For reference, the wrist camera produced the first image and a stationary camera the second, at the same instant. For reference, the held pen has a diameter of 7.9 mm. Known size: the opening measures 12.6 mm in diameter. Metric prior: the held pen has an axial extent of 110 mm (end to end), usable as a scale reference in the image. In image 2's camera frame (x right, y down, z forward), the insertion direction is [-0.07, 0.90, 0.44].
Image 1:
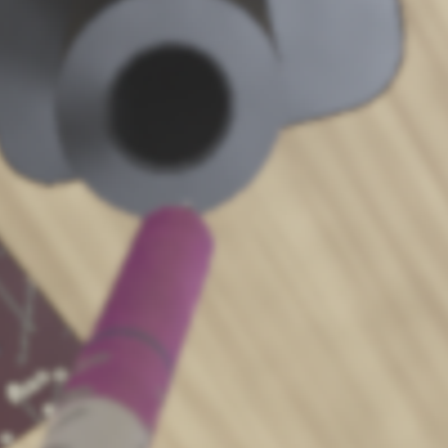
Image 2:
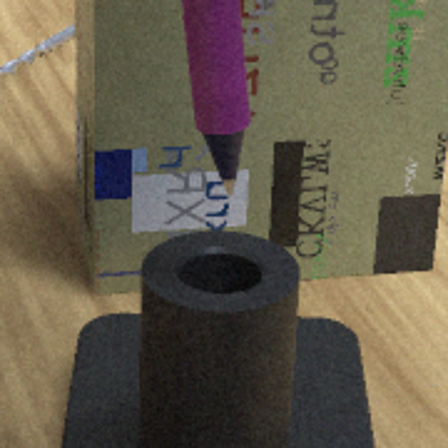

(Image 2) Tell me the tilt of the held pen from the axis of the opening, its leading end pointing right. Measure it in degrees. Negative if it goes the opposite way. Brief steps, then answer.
Leading end at (230,194)
20 mm back along its center line: (217,66)
If it were straight, that would be at (235,68)
The difference has a component of 18.7 px left
At about 7.14 px/mm, that's 18.7 / 7.14 = 2.6 mm
Its rear end leans asin(2.6 / 20) = 7° that way, so its leading end points right
Final answer: +7

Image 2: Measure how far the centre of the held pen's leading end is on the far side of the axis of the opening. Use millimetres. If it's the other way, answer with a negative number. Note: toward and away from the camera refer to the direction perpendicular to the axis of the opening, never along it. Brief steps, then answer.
Image 2: leading end at (230,194), opening at (221,269)
Image 1: leading end at (188,207), opening at (168,109)
Let g be the gap along the axis, d the offset away from image 2's camera, and s the offset to the right in image 2
s ≈ 0.9 mm
In image 2 it looks 10.9 mm out along the axis: 0.86 g + 0.51 d = 10.9
In image 1 it looks 9.5 mm out along the axis: 0.28 g - 0.94 d - 0.18 s = 9.5
Solving: g = 16.0 mm, d = -5.5 mm
Final answer: -5.5
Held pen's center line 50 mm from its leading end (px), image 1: (106,420)
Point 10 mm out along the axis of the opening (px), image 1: (168,138)
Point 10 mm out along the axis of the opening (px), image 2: (223,212)
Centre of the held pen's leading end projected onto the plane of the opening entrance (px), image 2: (226,288)
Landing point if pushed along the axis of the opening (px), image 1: (186,157)

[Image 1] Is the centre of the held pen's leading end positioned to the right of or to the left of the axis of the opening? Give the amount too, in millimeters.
Right, 1.8 mm
